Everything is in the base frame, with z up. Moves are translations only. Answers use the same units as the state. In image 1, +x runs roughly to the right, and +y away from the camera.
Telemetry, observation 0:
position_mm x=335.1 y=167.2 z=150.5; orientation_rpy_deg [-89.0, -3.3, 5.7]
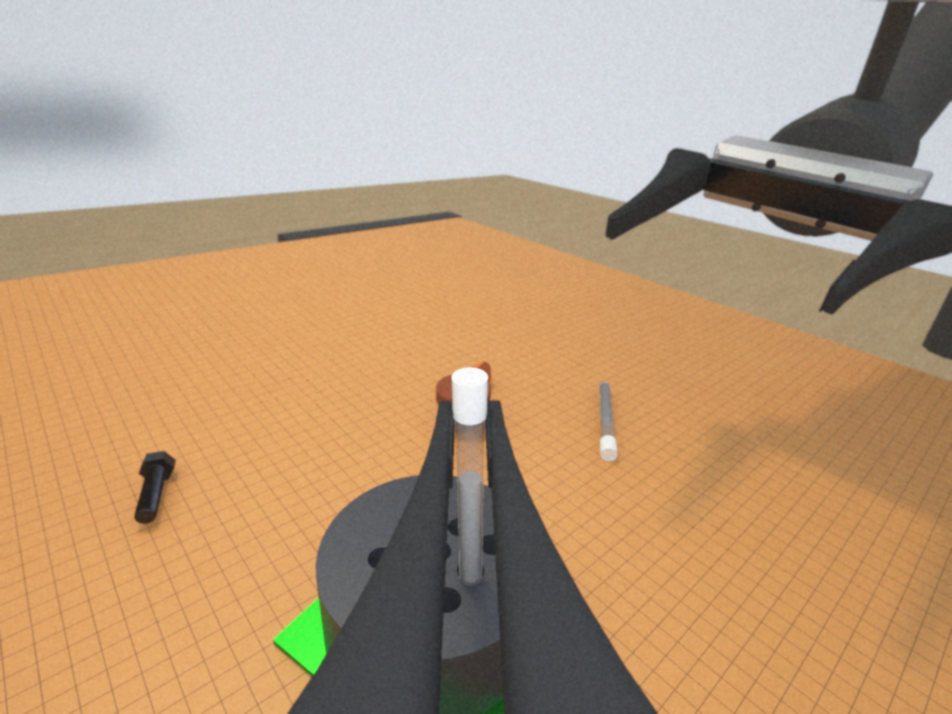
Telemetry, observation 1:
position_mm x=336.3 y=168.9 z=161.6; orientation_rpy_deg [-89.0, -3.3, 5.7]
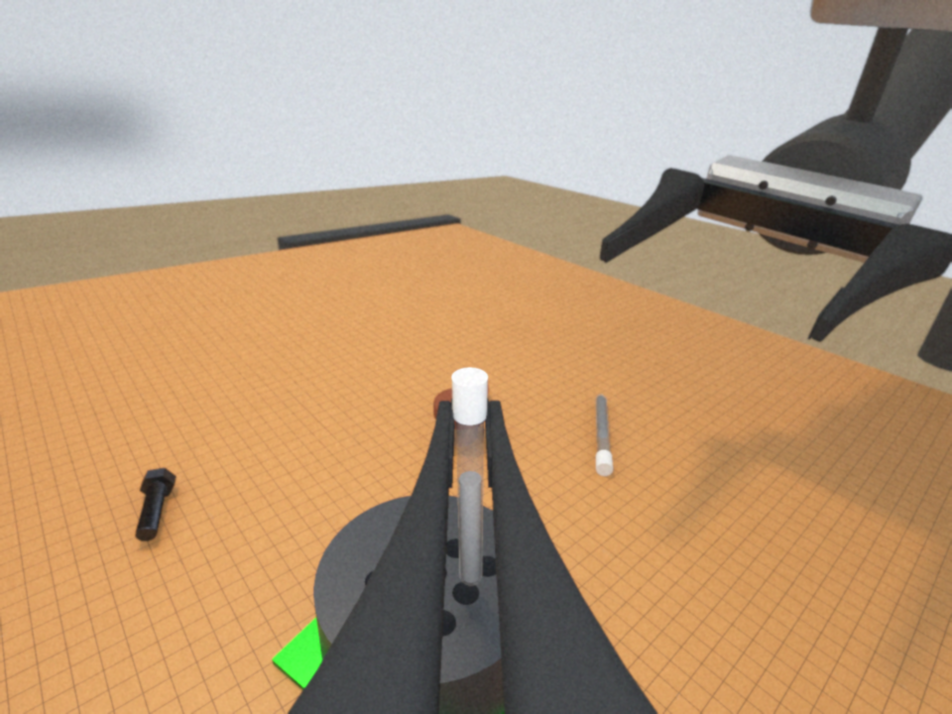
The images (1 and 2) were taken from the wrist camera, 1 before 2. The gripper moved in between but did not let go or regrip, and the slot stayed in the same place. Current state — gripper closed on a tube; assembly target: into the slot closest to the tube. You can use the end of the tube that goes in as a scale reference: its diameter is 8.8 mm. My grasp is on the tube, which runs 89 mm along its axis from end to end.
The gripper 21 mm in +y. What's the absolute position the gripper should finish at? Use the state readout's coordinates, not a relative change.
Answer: x=336.3 y=189.9 z=161.6
